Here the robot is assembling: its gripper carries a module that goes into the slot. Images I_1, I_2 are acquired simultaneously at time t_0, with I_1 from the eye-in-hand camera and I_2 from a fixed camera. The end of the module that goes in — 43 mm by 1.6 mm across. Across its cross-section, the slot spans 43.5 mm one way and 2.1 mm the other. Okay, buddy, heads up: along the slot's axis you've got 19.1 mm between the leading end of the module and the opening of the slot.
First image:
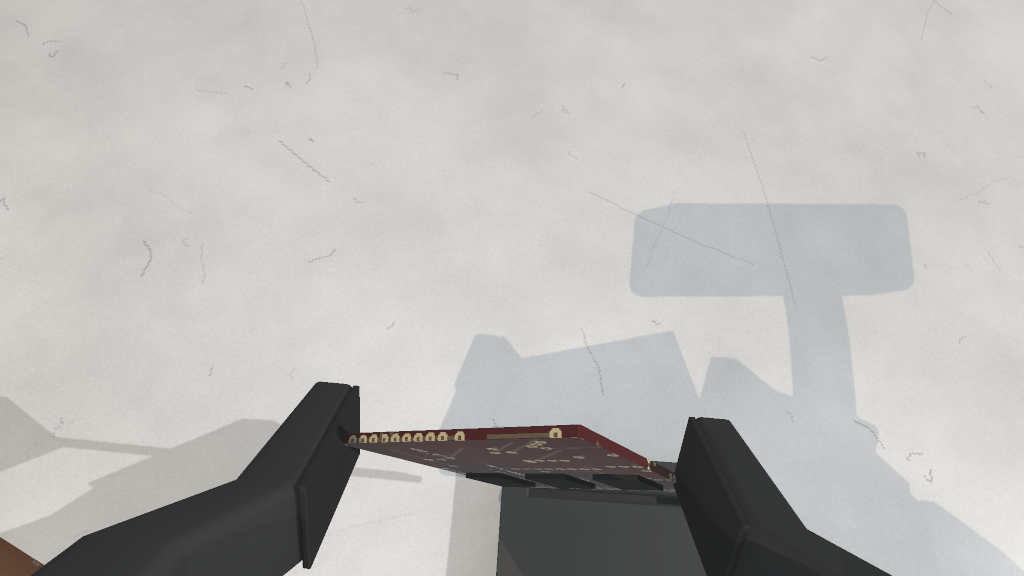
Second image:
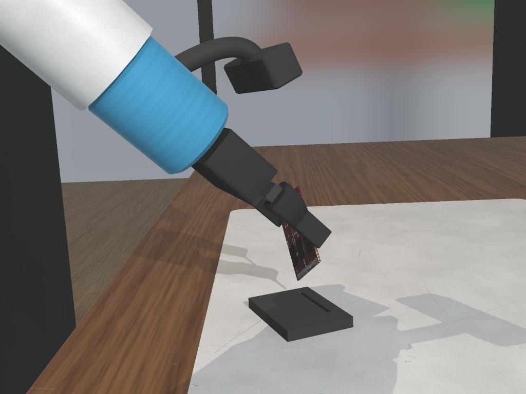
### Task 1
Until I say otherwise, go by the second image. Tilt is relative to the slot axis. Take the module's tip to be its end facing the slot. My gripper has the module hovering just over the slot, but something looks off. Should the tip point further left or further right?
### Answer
Further left.
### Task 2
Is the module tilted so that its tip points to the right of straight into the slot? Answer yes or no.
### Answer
yes
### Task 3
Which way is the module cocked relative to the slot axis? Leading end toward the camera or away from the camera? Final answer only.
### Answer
Toward
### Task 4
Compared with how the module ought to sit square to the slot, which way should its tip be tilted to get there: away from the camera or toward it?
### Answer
Away from the camera
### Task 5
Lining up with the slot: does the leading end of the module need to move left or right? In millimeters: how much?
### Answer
Right, 3 mm
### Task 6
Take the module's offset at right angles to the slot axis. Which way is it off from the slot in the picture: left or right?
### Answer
Left
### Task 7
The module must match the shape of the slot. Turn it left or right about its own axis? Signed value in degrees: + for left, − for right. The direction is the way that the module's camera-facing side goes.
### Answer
-1
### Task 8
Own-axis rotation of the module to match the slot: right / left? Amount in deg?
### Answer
Right, 1 degree
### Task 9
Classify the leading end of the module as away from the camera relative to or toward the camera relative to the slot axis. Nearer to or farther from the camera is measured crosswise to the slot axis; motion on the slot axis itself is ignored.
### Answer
Away
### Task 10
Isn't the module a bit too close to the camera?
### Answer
No
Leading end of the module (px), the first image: [598, 485]
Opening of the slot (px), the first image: [613, 496]
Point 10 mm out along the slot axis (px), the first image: [623, 492]
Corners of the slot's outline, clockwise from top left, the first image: [529, 485], [697, 497], [698, 506], [528, 494]
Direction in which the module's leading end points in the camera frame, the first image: [0.51, 0.40, 0.77]
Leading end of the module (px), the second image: [308, 271]
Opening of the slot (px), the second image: [314, 301]
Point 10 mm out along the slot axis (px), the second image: [313, 287]
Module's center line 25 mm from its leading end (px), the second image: [299, 238]
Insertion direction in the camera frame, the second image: [0.04, 0.98, 0.20]
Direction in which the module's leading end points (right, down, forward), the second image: [0.24, 0.90, -0.36]
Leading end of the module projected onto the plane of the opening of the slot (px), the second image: [309, 297]
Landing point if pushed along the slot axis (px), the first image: [583, 492]
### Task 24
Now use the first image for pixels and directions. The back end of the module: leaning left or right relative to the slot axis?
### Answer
Left
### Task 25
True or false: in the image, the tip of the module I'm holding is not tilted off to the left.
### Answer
True
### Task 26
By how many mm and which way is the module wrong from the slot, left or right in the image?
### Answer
8 mm left
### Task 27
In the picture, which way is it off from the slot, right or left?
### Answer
left
